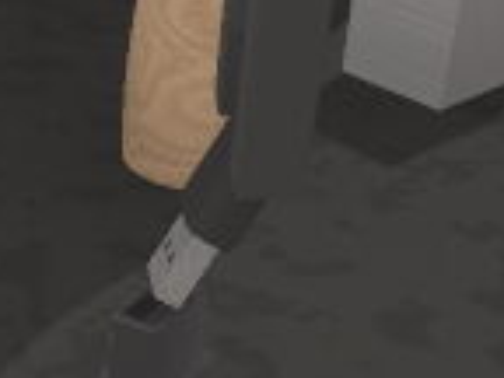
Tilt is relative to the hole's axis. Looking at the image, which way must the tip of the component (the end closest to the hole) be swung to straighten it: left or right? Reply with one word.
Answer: right
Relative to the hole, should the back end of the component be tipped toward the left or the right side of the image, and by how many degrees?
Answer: Toward the left side, 28 degrees
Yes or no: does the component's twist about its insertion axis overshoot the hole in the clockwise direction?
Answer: No
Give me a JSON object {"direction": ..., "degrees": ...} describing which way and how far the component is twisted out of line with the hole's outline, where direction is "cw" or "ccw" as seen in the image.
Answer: {"direction": "ccw", "degrees": 34}
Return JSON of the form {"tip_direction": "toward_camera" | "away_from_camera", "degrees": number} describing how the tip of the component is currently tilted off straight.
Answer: {"tip_direction": "toward_camera", "degrees": 11}
